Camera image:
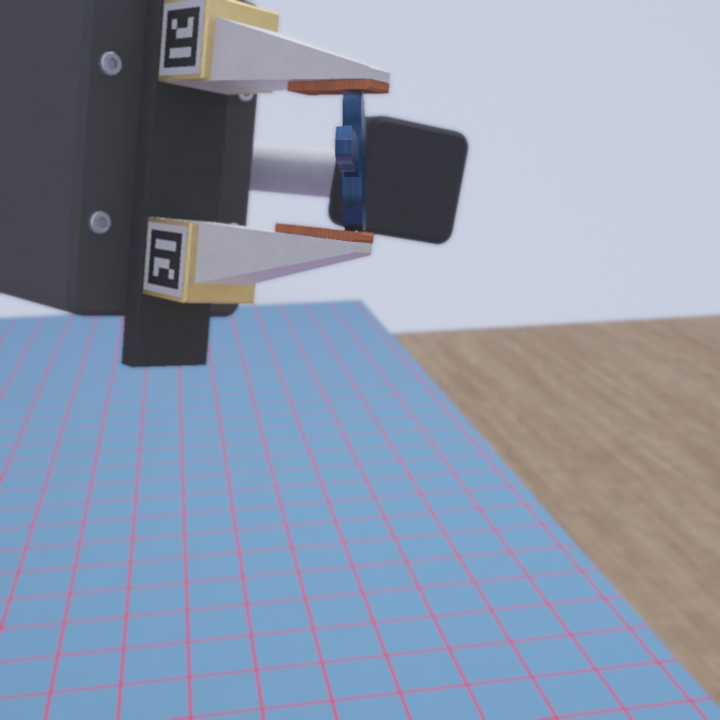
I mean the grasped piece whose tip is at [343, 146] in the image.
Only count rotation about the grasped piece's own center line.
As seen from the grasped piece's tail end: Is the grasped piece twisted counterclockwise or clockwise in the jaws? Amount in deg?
6° clockwise
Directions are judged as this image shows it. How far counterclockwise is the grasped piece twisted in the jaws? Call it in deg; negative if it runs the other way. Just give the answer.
6
